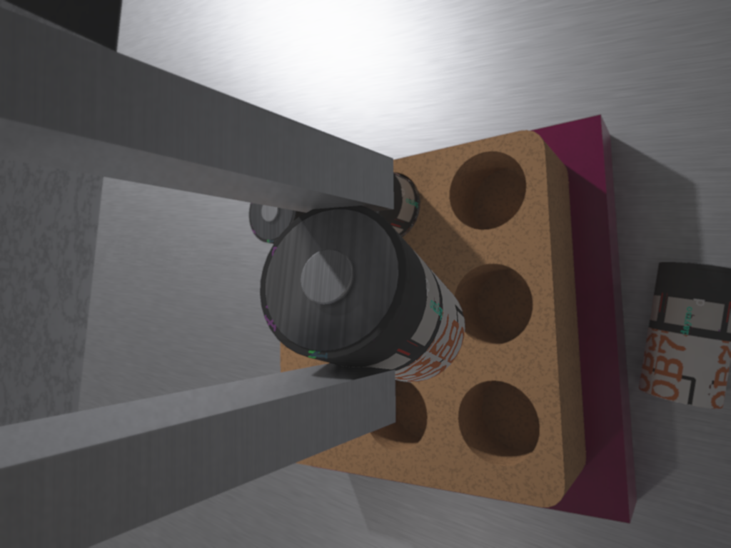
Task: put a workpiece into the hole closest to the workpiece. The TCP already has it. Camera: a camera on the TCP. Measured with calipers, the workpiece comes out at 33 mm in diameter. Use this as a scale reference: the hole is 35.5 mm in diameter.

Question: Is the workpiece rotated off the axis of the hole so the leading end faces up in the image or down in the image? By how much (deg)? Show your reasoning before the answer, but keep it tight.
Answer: Leading end at (412, 328)
50 mm back along its center line: (349, 290)
If it were straight, that would be at (309, 333)
The difference has a component of 42.9 px up in the image
At about 4.44 px/mm, that's 42.9 / 4.44 = 9.7 mm
Its rear end leans asin(9.7 / 50) = 11° that way, so its leading end points down in the image
Final answer: Down, 11°
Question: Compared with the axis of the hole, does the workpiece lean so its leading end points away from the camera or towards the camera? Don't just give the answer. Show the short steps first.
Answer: Leading end at (412, 328)
50 mm back along its center line: (349, 290)
If it were straight, that would be at (309, 333)
The difference has a component of 34.7 px towards the camera
At about 3.52 px/mm, that's 34.7 / 3.52 = 9.9 mm
Its rear end leans asin(9.9 / 50) = 11° that way, so its leading end points away from the camera
Final answer: Away
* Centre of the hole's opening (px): (491, 303)
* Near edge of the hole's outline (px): (532, 303)
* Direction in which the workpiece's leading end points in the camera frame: [0.36, 0.27, 0.89]
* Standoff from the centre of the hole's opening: 72.6 mm
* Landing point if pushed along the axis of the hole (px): (490, 324)
